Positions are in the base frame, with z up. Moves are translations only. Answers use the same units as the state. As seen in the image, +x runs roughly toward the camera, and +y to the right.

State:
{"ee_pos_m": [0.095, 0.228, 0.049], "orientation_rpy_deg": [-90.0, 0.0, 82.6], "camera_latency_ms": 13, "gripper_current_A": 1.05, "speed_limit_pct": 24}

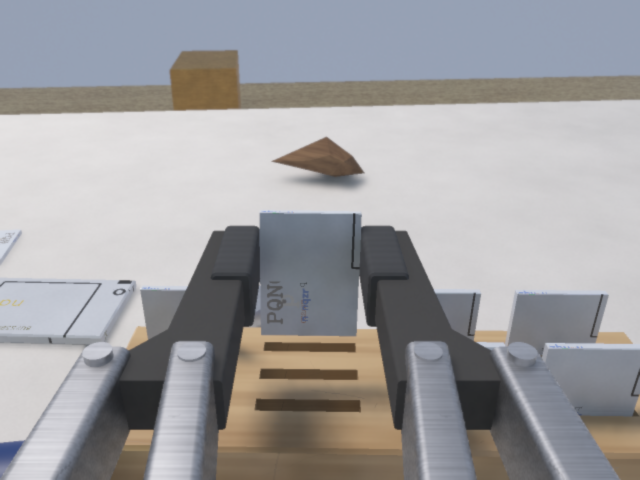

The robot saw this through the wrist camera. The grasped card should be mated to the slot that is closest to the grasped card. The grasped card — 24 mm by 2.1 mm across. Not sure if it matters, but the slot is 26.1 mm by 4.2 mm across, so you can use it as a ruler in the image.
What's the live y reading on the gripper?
0.228
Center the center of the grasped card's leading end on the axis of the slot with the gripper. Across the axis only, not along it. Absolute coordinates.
[0.094, 0.228, 0.049]
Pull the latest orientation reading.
[-90.0, 0.0, 82.6]
